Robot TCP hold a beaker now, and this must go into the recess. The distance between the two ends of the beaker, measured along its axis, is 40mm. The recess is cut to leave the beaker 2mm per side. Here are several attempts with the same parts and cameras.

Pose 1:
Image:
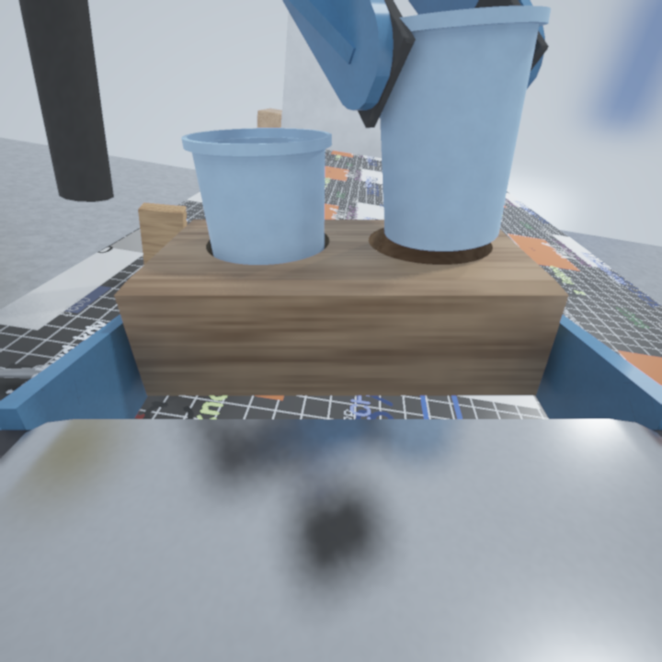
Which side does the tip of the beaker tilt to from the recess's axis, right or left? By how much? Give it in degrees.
right, 3°
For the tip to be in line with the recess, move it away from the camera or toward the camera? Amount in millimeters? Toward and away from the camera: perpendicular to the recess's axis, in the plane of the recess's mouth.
away, 2.4 mm
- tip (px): [440, 229]
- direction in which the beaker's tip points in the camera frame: [0.06, 0.84, 0.54]
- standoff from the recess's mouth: 3.9 mm

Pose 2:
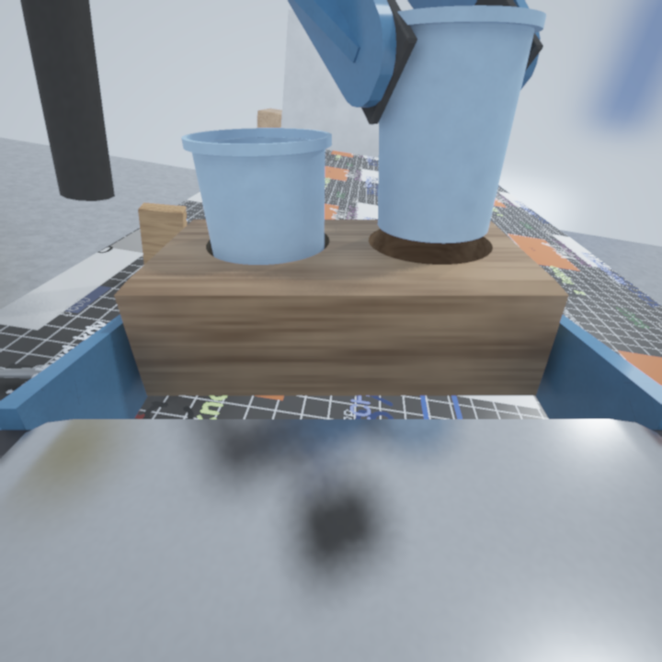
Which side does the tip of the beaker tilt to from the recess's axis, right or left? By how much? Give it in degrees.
0°
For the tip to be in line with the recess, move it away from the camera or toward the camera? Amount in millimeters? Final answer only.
toward, 0.1 mm
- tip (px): [431, 224]
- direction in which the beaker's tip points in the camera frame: [0.00, 0.86, 0.51]
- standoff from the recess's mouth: 4.1 mm

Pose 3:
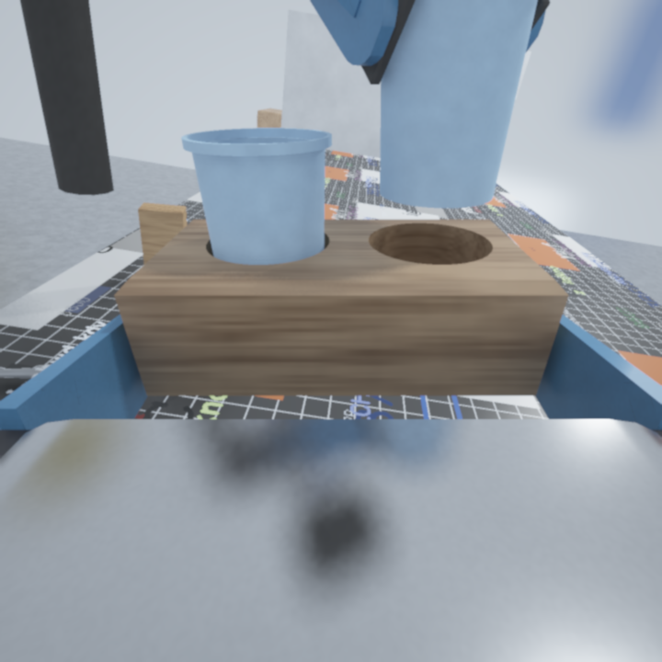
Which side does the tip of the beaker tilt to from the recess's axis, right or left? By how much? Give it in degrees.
0°
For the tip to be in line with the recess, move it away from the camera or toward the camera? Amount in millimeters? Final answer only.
toward, 1.7 mm
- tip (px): [434, 193]
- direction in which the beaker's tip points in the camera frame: [0.00, 0.86, 0.52]
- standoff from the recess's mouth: 11.2 mm

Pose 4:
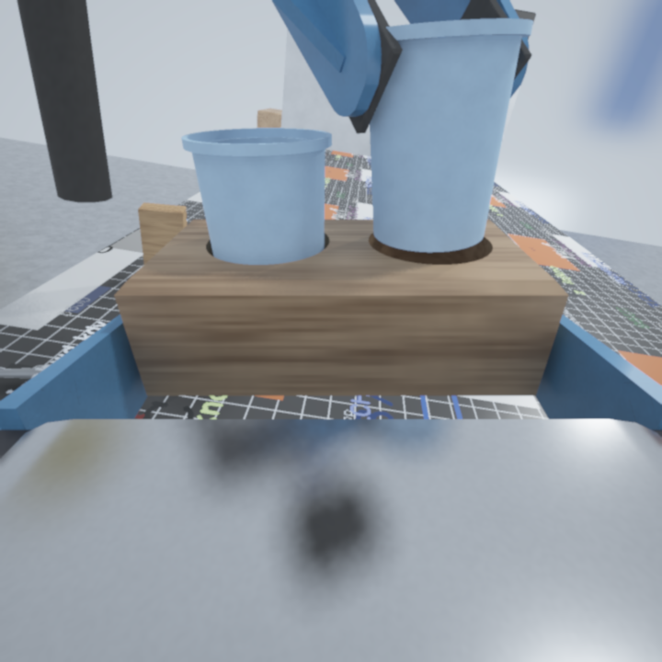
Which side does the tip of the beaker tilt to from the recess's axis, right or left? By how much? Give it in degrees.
right, 2°
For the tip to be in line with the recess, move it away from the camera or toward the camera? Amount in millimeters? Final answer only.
away, 0.7 mm
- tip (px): [427, 231]
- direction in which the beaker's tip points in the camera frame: [0.04, 0.84, 0.53]
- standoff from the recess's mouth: 2.6 mm

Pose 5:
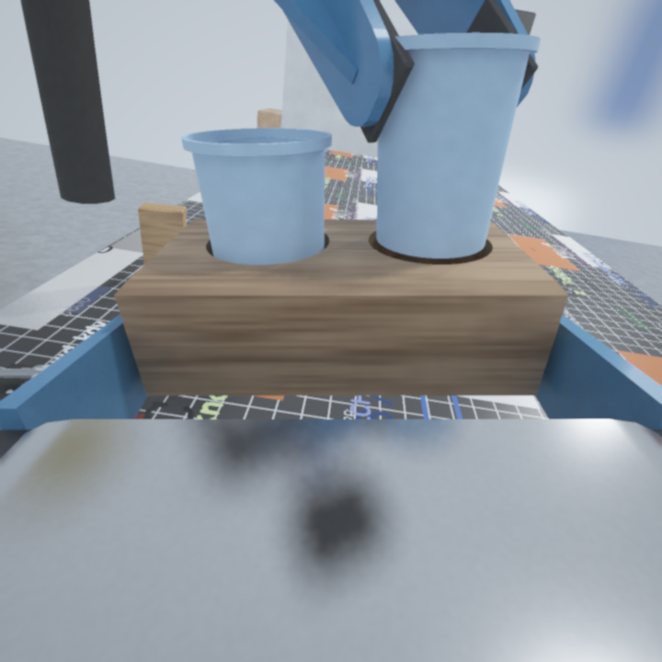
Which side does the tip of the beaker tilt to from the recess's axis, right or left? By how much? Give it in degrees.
0°
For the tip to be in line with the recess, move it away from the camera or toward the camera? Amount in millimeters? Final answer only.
0.0 mm
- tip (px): [429, 238]
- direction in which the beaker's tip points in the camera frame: [0.00, 0.86, 0.52]
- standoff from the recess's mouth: 0.7 mm

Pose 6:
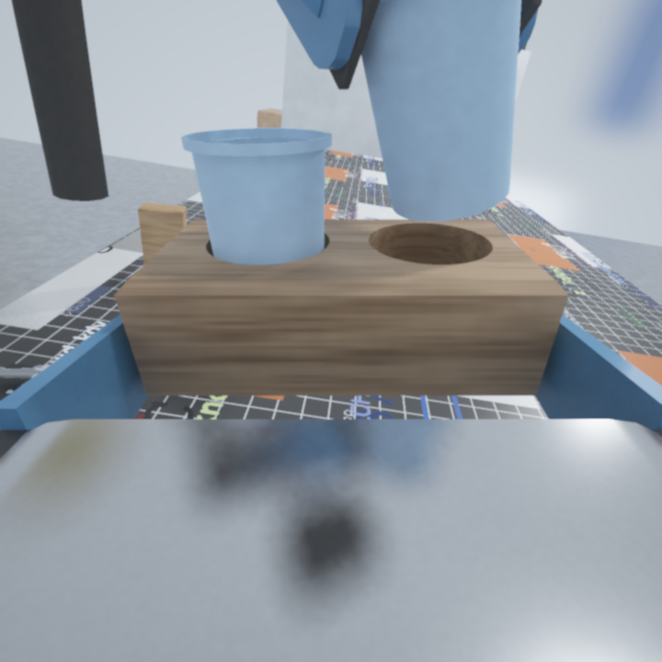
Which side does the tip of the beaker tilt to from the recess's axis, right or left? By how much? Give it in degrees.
right, 11°
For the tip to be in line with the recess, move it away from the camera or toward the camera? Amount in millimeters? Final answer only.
away, 0.4 mm
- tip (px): [448, 195]
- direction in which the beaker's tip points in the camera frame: [0.23, 0.77, 0.60]
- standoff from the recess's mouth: 11.4 mm

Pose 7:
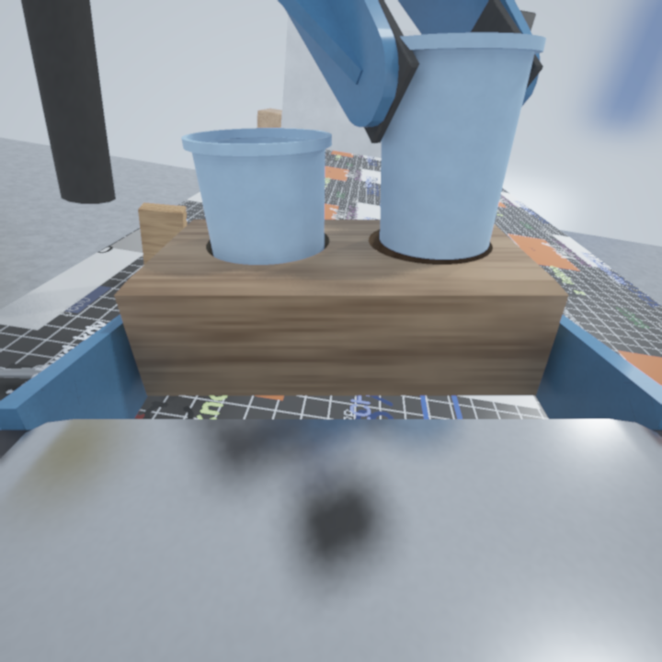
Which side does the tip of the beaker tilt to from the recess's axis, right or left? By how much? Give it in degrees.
0°
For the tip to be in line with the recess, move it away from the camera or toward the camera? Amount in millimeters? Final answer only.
away, 0.3 mm
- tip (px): [433, 239]
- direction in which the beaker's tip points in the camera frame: [0.00, 0.86, 0.52]
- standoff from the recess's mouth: 0.7 mm

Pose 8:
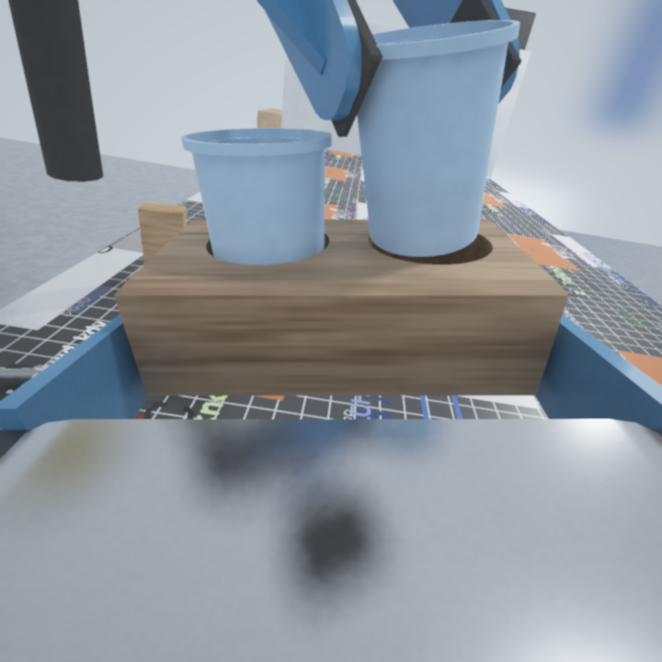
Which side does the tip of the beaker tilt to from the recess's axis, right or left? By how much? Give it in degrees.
right, 4°
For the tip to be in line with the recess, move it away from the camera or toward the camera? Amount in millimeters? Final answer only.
toward, 1.1 mm
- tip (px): [422, 229]
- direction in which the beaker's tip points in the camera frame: [0.11, 0.77, 0.63]
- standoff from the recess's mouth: 2.5 mm
